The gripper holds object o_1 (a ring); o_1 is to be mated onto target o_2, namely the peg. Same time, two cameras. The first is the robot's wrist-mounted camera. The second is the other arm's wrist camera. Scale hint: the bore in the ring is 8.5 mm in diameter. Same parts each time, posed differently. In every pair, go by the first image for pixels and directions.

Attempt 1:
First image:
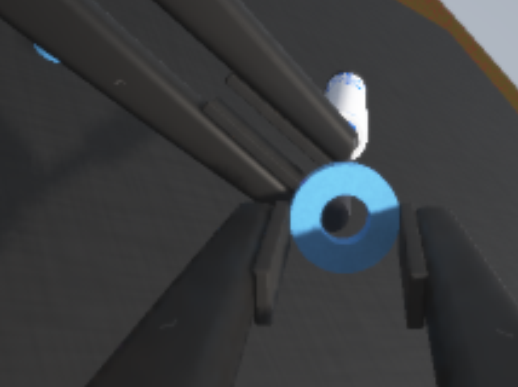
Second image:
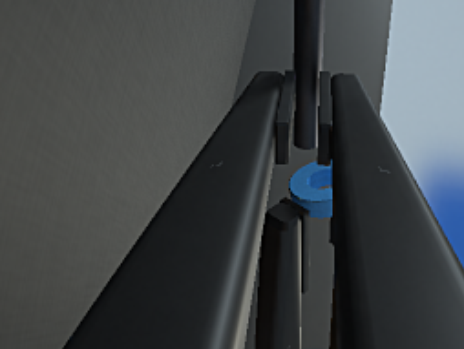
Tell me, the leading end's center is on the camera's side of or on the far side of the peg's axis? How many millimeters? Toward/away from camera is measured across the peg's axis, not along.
camera's side, 4.3 mm

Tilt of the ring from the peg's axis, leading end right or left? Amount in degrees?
left, 5°

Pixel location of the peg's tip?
(331, 215)

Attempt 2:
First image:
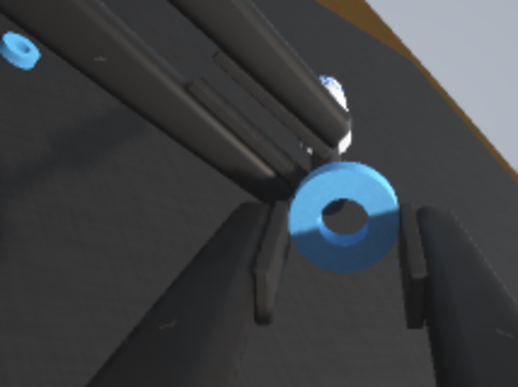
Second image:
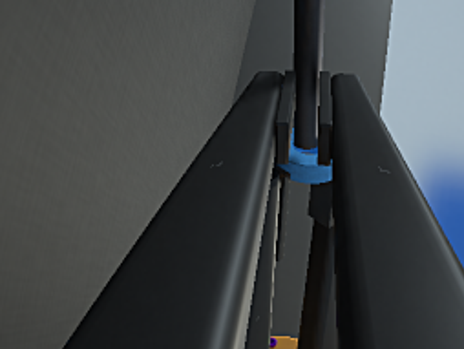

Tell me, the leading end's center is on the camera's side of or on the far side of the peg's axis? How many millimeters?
far side, 1.9 mm

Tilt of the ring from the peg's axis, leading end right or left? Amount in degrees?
right, 3°

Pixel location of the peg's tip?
(327, 197)

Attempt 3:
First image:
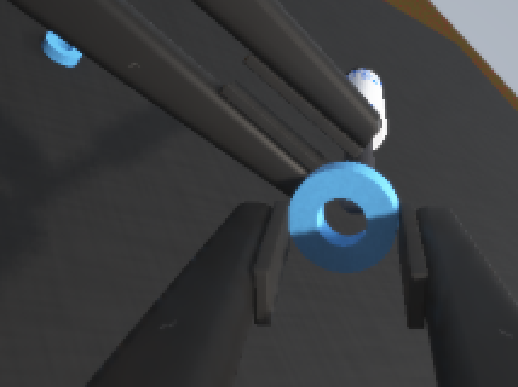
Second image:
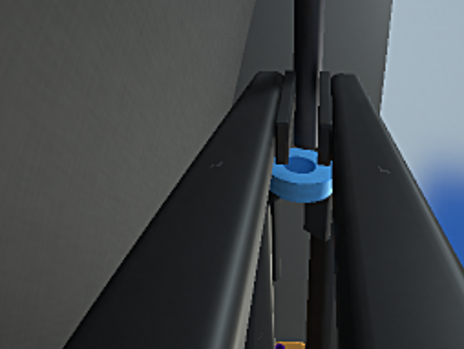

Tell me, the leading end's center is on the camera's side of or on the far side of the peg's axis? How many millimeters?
far side, 0.9 mm

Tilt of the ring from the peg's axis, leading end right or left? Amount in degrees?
right, 9°

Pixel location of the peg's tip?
(356, 197)

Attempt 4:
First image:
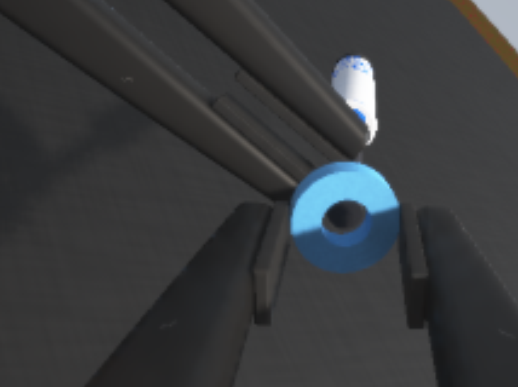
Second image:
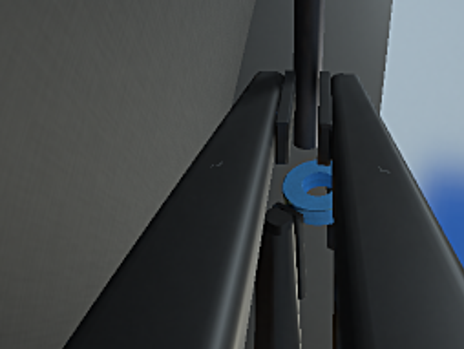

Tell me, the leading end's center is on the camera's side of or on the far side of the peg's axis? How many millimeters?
camera's side, 4.5 mm

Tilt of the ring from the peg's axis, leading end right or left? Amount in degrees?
left, 10°

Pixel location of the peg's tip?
(344, 213)

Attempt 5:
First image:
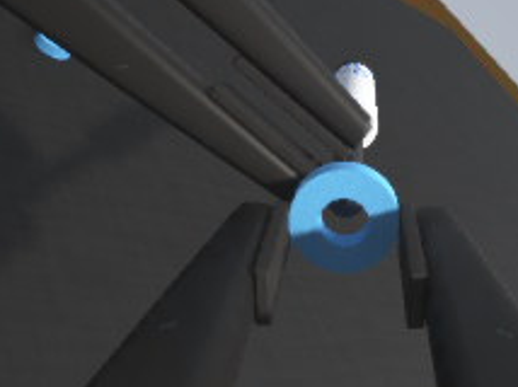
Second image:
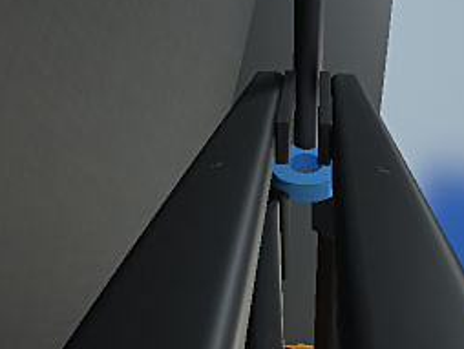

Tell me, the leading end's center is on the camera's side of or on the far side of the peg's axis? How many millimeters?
0.0 mm

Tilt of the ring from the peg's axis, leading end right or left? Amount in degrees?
0°

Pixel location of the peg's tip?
(345, 200)

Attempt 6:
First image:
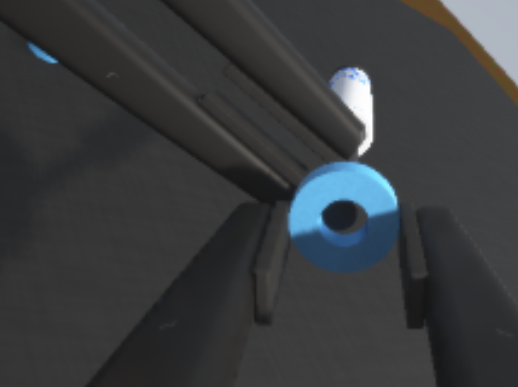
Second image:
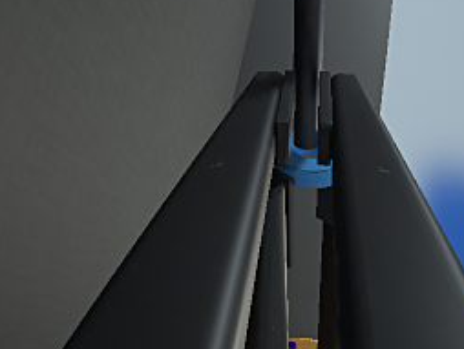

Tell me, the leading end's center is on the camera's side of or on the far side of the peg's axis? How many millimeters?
camera's side, 1.0 mm

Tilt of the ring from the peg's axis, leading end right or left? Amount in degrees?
left, 1°

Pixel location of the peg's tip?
(338, 213)
